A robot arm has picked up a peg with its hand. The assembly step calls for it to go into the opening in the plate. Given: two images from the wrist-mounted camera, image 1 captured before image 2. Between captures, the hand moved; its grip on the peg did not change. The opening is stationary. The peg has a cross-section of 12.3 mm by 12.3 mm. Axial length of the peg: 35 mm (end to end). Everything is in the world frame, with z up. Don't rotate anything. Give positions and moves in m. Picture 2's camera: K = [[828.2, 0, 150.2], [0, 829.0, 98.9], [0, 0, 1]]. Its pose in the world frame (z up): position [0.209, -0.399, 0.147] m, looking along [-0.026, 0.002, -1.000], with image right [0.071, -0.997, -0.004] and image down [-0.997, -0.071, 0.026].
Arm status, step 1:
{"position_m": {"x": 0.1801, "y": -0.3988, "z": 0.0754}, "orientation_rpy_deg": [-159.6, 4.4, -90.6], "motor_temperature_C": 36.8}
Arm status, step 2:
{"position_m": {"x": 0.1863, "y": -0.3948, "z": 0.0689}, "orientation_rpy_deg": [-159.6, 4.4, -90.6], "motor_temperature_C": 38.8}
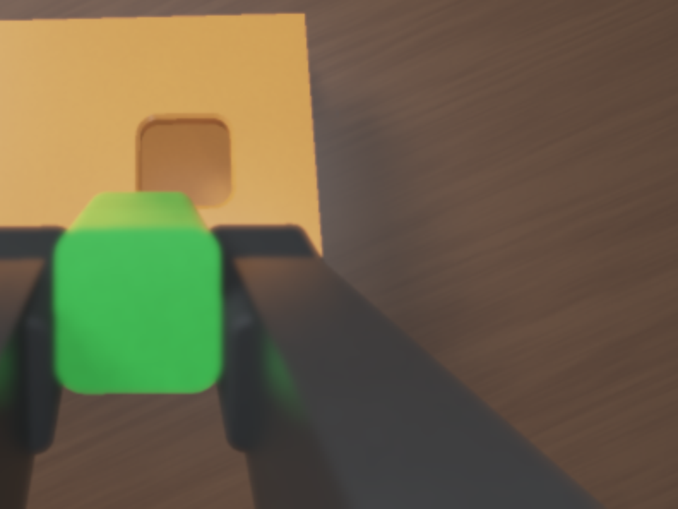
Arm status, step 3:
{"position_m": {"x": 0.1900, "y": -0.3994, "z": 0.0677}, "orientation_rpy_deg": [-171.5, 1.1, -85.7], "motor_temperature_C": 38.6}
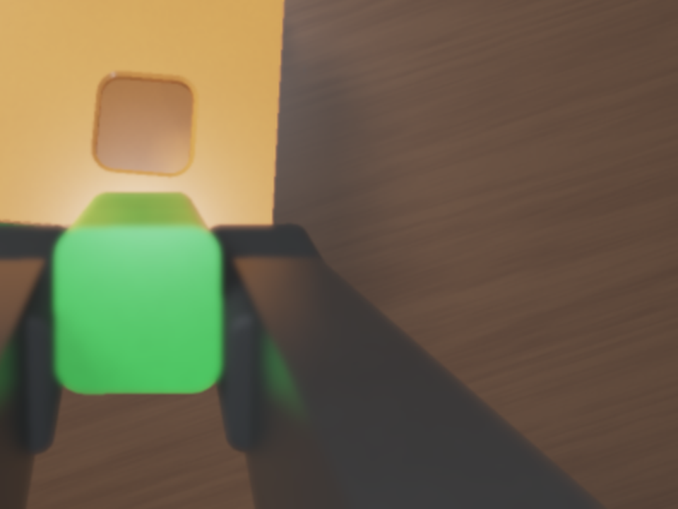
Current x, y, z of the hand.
{"x": 0.1900, "y": -0.3994, "z": 0.0677}
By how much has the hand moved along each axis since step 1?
{"x": 0.0099, "y": -0.0006, "z": -0.0077}
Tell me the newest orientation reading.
[-171.5, 1.1, -85.7]
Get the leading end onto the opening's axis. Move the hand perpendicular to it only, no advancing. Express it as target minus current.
{"x": 0.0176, "y": 0.0007, "z": -0.0038}
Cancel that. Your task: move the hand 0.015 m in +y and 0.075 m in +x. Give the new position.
{"x": 0.2650, "y": -0.3844, "z": 0.0677}
